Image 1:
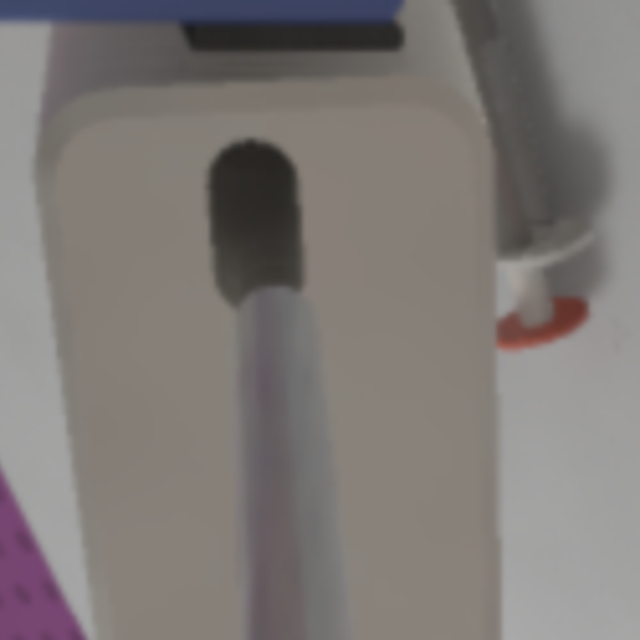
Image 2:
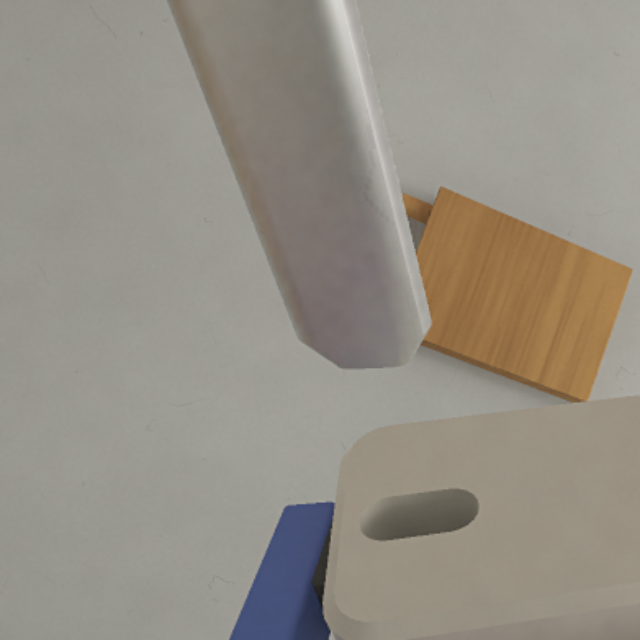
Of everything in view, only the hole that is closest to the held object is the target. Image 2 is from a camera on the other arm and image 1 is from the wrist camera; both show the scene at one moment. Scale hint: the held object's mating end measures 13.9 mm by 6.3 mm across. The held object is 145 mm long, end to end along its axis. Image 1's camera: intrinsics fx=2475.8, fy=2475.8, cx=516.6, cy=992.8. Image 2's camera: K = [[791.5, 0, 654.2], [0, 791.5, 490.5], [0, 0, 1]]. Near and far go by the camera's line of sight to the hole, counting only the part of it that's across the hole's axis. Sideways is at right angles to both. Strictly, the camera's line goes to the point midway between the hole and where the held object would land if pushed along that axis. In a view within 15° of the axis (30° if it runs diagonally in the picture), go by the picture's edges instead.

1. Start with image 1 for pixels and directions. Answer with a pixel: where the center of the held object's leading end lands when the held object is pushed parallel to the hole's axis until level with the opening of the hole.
(264, 233)
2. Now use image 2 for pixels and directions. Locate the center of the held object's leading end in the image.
(374, 357)
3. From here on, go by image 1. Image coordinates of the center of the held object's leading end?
(273, 352)
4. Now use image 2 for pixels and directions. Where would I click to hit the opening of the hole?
(419, 513)
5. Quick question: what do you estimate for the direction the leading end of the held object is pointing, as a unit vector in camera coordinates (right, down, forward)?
[0.00, 0.69, 0.72]
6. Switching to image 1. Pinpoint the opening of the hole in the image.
(256, 230)
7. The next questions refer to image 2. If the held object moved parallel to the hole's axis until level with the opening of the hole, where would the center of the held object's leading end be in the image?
(422, 510)
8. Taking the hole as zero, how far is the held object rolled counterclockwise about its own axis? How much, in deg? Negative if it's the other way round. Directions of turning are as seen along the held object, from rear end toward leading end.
-6
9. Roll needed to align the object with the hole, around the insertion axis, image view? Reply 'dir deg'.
ccw 6
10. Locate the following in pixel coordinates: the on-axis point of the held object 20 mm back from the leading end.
(318, 179)
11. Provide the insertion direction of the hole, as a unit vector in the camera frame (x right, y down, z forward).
[0.00, 0.69, 0.72]
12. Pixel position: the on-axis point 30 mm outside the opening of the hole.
(357, 320)
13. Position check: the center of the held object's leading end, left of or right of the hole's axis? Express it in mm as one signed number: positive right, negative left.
0.5
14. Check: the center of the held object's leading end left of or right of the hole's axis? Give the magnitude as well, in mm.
0.5 mm right
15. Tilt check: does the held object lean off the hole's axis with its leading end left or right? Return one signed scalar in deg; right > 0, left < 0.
0
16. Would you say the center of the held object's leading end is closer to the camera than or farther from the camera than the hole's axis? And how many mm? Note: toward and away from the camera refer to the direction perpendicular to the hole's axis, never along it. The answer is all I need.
0.6 mm farther
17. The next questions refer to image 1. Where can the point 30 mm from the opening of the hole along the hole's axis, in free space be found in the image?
(266, 377)
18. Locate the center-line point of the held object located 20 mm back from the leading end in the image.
(282, 469)
